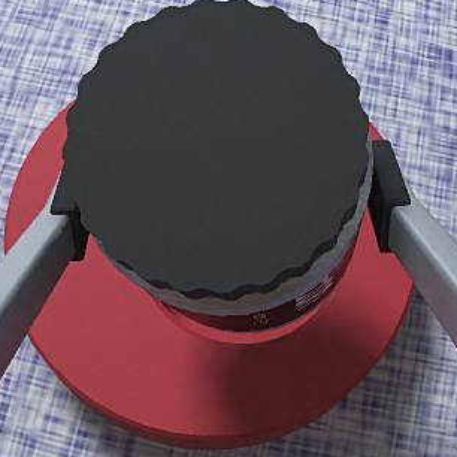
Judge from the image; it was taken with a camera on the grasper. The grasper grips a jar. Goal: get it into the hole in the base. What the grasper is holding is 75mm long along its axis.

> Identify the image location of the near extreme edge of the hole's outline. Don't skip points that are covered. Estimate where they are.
(229, 341)
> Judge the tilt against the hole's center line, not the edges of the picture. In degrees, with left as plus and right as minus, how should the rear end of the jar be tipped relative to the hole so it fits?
-6°
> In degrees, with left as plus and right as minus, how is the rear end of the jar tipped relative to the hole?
+6°
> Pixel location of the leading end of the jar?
(246, 223)
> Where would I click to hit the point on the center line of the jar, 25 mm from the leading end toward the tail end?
(238, 201)
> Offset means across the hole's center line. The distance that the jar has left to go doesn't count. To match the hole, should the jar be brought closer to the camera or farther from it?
Farther
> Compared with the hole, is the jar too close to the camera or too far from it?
Too close
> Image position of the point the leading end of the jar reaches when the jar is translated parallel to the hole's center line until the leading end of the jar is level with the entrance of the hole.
(239, 273)
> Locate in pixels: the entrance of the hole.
(242, 246)
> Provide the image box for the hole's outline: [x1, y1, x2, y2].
[144, 159, 338, 341]
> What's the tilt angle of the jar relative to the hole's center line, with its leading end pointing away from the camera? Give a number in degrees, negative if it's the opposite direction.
11
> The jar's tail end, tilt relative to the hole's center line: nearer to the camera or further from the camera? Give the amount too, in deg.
11° nearer
